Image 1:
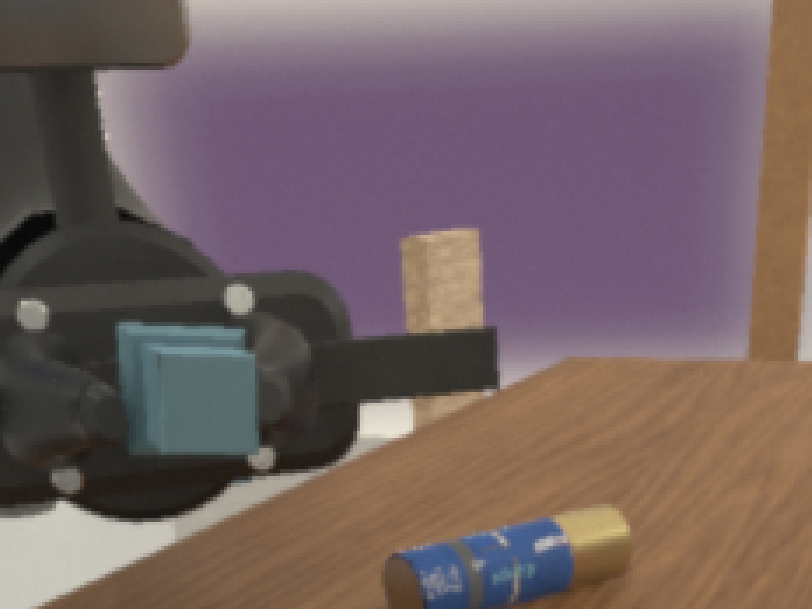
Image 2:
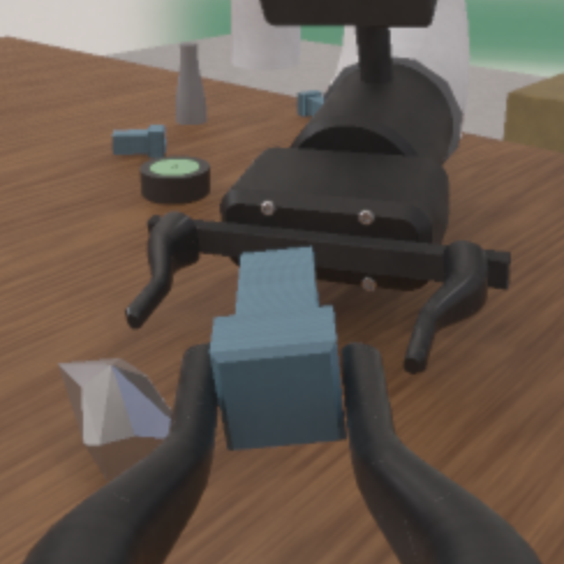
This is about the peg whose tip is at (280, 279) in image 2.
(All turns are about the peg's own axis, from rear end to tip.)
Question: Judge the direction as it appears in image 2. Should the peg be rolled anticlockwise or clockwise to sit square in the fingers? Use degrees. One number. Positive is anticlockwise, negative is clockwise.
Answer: -7
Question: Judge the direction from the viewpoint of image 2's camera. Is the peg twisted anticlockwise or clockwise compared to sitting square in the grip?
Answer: anticlockwise
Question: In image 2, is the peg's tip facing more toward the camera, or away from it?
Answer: away
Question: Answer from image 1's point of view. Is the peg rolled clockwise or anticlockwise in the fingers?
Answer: clockwise
